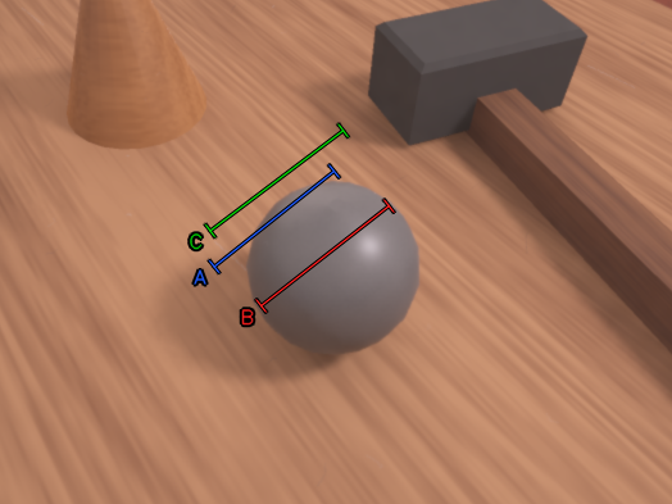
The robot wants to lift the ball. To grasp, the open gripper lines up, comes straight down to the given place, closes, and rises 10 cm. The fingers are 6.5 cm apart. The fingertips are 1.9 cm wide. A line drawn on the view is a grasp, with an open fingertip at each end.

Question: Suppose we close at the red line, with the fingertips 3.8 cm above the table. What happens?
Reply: It's held firmly, and lifts cleanly.
